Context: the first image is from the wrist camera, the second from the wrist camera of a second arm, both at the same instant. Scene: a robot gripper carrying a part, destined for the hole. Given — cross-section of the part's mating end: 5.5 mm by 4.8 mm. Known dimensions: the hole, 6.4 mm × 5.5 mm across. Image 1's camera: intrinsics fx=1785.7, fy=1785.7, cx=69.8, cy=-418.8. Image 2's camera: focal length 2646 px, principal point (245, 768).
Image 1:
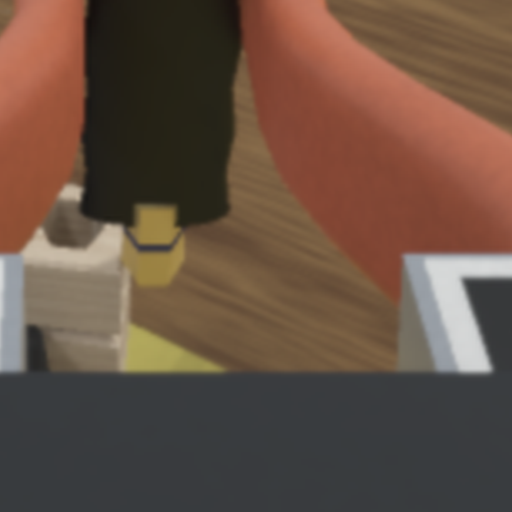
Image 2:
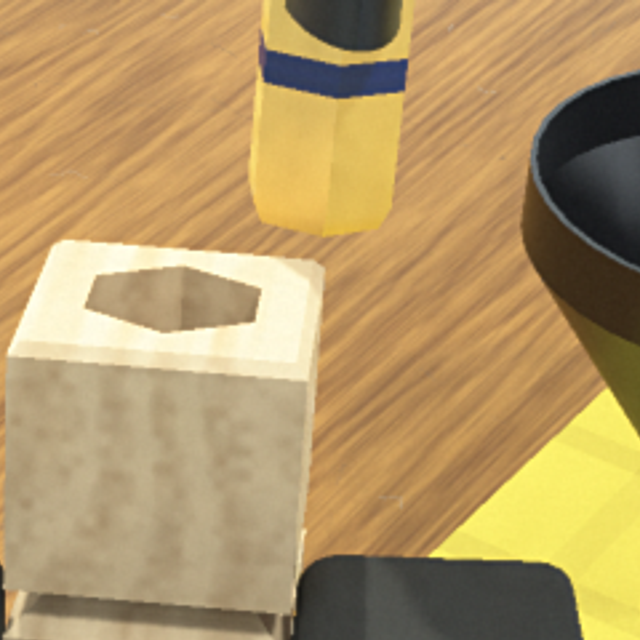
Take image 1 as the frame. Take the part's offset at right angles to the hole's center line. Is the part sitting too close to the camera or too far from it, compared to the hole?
Too close

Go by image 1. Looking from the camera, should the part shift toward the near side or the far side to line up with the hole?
Far side

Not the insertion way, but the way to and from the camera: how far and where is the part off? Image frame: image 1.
4.9 mm too close to the camera

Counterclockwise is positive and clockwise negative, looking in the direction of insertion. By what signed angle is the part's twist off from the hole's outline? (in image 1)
+8°

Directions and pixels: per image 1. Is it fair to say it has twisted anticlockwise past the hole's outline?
Yes

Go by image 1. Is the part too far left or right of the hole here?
right
